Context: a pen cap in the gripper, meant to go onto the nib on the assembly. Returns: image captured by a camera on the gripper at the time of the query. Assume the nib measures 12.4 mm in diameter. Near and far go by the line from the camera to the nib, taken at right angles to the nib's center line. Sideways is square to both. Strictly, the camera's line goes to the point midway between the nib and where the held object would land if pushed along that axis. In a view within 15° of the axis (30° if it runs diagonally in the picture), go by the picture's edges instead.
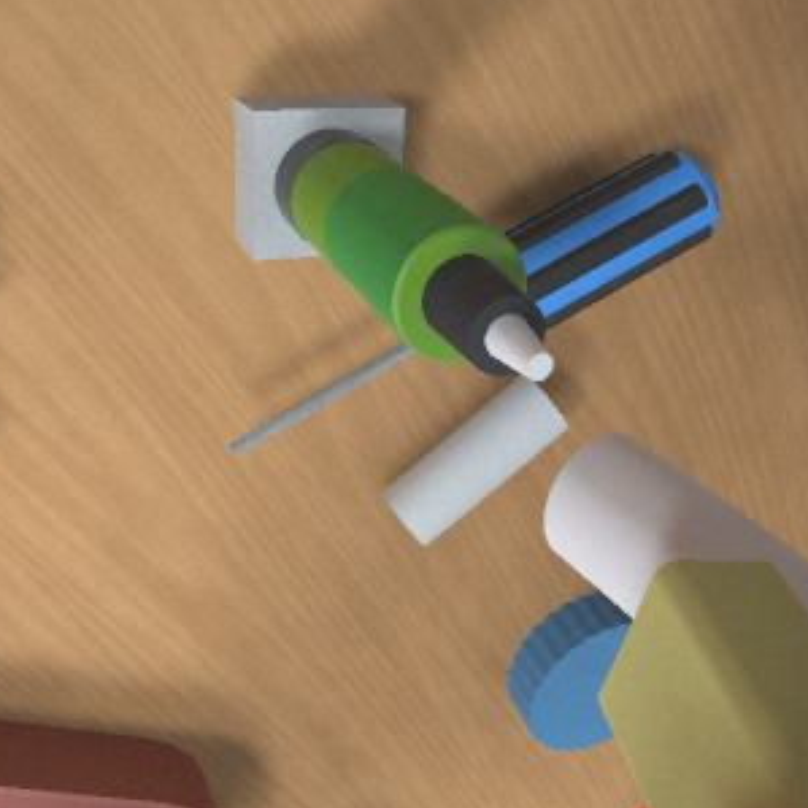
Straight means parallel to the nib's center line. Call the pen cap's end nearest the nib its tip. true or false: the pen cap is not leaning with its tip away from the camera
true
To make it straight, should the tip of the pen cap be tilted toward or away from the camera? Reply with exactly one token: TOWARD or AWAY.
AWAY
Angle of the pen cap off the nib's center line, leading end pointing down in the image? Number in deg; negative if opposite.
9
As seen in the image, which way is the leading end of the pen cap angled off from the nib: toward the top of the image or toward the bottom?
bottom
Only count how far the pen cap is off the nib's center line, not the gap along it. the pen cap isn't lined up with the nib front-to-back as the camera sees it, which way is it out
back, away from the camera
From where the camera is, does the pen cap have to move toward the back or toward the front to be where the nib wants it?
front
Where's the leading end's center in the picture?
(596, 496)
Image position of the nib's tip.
(539, 367)
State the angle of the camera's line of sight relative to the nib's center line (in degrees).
40°
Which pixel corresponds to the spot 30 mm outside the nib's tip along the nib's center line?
(680, 507)
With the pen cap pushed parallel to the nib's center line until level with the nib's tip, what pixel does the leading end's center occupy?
(525, 418)
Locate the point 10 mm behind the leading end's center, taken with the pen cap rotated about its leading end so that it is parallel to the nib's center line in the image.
(643, 549)
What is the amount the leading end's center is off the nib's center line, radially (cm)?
0.7 cm
